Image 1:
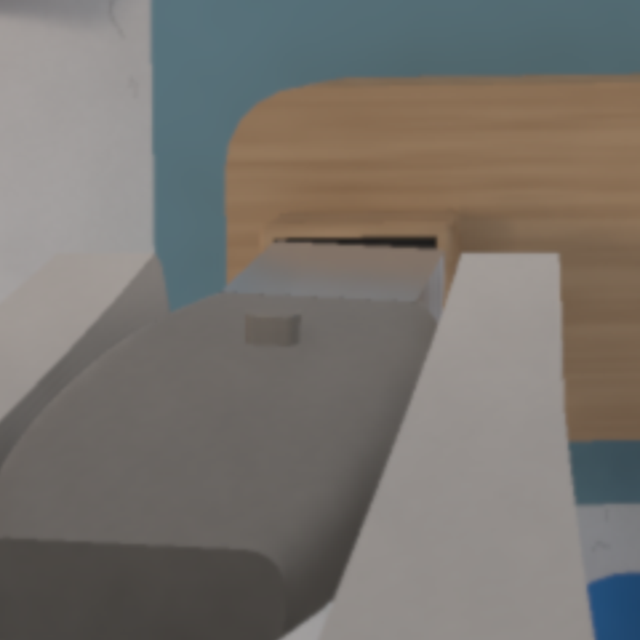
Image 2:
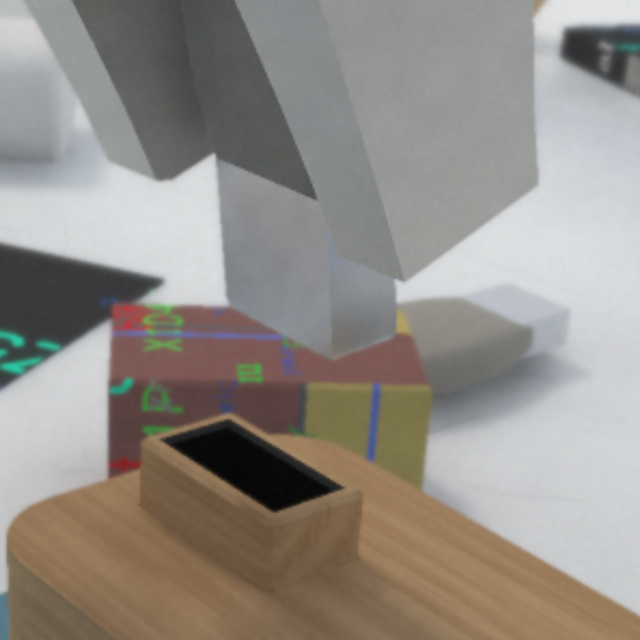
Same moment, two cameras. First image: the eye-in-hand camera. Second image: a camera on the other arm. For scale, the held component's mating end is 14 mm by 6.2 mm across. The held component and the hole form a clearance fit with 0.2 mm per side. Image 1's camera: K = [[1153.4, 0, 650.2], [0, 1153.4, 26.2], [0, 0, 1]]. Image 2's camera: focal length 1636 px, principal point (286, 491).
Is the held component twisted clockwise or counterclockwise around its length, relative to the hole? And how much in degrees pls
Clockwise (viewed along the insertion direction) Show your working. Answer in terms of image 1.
Across its tip, its midline runs from (279, 276) to (440, 284)
Matched to the hole, that would run from (279, 280) to (440, 279)
So it's rolled about 3° clockwise
=> Clockwise, 3°

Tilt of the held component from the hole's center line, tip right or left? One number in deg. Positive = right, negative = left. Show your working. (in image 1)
Tip at (360, 280)
30 mm back along its center line: (228, 457)
If it were straight, that would be at (246, 400)
The difference has a component of 19.4 px left
At about 17.83 px/mm, that's 19.4 / 17.83 = 1.1 mm
Its tail end leans asin(1.1 / 30) = 2° that way, so its tip points right
=> 2

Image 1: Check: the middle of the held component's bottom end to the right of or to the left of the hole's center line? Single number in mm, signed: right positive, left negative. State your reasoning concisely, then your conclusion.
Tip at (360, 280), hole at (356, 276)
Gap along the axis ≈ 13.1 mm
Pushed straight in, it lands at (390, 248)
Its miss has a component of 34.3 px right
Scale that way ≈ 10.73 px/mm
Offset = 34.3 / 10.73 = 3.2 mm
=> 3.2

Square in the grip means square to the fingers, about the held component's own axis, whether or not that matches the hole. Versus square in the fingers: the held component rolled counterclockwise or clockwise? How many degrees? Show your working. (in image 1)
Across its tip, its midline runs from (279, 276) to (440, 284)
Square in the fingers, that would run from (279, 280) to (441, 280)
So it's rolled about 3° clockwise
=> Clockwise, 3°

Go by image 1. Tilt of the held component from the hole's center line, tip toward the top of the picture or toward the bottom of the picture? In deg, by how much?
Up, 6°

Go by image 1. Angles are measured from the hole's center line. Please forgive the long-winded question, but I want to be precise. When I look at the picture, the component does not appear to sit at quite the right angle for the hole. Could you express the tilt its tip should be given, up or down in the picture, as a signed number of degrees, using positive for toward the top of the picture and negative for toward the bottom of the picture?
-6°

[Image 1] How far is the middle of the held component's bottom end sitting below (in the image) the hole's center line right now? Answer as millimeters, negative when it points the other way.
-2.6

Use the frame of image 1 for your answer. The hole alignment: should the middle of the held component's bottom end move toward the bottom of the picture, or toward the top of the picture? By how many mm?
Down, 2.6 mm
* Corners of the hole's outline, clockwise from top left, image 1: (278, 243), (432, 240), (433, 309), (279, 312)
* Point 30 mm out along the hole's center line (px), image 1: (259, 375)
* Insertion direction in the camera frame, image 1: [-0.04, -0.01, 1.00]
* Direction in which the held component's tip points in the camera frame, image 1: [0.00, -0.12, 0.99]
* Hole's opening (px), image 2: (250, 463)
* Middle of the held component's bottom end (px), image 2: (309, 322)
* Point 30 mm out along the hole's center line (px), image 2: (269, 100)
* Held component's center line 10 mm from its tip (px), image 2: (303, 200)
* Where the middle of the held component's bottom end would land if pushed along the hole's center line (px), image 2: (299, 470)
